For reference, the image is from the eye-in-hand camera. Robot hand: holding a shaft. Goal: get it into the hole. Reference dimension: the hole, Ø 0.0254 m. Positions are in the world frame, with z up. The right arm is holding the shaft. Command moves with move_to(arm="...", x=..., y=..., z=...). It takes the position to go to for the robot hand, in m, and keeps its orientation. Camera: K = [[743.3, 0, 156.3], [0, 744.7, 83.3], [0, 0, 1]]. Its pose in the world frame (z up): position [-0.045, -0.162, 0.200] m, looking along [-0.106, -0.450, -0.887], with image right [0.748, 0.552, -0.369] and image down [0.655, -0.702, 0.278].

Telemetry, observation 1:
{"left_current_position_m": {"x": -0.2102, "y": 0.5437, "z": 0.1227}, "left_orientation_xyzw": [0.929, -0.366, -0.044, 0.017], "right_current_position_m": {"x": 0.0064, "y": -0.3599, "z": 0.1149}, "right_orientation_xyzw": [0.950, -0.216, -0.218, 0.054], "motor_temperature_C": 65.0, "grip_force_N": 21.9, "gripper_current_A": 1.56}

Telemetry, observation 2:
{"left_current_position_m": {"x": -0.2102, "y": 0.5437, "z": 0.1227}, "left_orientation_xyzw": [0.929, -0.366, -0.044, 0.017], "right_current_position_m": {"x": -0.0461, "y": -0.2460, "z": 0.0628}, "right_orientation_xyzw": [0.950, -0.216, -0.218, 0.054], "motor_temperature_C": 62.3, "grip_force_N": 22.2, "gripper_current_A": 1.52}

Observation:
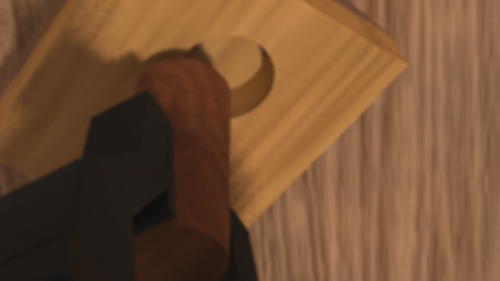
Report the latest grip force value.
22.2 N

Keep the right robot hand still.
move_to(arm="right", x=-0.0461, y=-0.2460, z=0.0628)

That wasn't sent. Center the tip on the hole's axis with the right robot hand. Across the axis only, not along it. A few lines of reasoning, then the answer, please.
Now at {"x": -0.0461, "y": -0.2460, "z": 0.0628}
Move by {"x": 0.0082, "y": 0.0052, "z": -0.0048}
x: -0.0461 + 0.0082 = -0.0379
y: -0.2460 + 0.0052 = -0.2408
z: 0.0628 - 0.0048 = 0.0580
So: move_to(arm="right", x=-0.0379, y=-0.2408, z=0.0580)

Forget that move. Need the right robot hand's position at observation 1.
{"x": 0.0064, "y": -0.3599, "z": 0.1149}

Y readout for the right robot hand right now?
-0.2460 m
